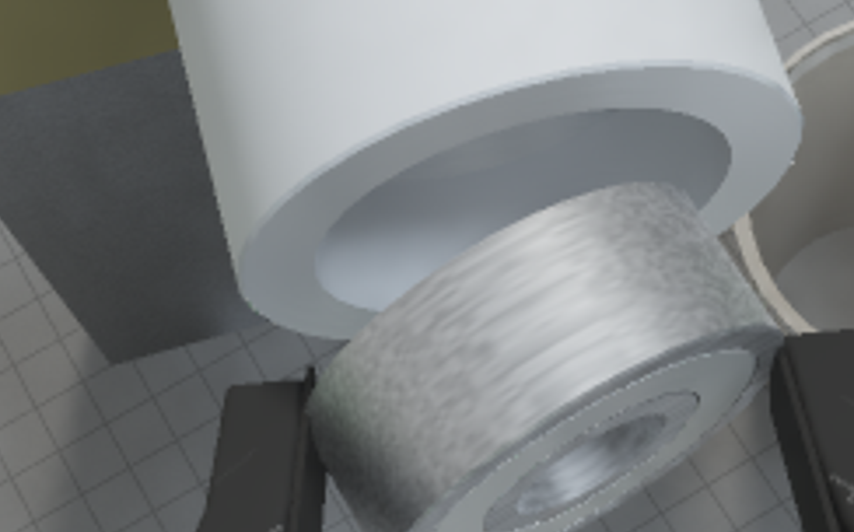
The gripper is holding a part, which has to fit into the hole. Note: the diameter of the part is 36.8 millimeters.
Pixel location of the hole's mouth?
(525, 218)

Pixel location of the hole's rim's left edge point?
(318, 281)

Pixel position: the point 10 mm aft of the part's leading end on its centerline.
(565, 422)

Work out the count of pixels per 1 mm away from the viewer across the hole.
4.4

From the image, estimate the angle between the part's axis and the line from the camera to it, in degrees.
71

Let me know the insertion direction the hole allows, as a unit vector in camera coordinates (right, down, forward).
[-0.28, -0.89, 0.37]

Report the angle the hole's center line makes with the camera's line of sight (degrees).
68

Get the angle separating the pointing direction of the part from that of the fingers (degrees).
45

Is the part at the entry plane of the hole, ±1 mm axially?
No

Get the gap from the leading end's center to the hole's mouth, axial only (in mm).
11

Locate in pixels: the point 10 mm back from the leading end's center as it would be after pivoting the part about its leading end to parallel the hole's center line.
(536, 434)

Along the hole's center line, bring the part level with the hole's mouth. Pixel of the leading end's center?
(469, 207)

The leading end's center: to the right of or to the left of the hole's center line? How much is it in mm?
4 mm left

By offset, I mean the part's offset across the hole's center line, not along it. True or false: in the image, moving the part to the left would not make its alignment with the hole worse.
False

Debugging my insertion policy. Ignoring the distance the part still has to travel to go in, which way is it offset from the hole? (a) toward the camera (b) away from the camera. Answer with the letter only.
a

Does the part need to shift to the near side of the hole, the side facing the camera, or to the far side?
far

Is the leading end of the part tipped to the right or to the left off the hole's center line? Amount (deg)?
14° left
